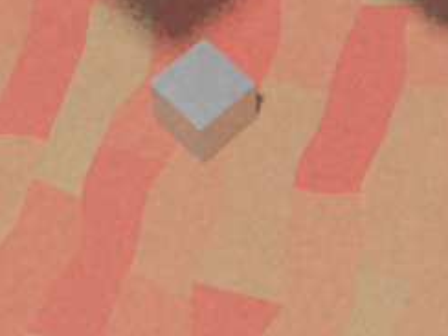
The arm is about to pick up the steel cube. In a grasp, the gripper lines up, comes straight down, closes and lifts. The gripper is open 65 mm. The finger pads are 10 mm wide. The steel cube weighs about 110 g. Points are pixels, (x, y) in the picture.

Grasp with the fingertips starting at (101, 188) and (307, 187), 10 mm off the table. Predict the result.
The fingers miss it, and close on air.
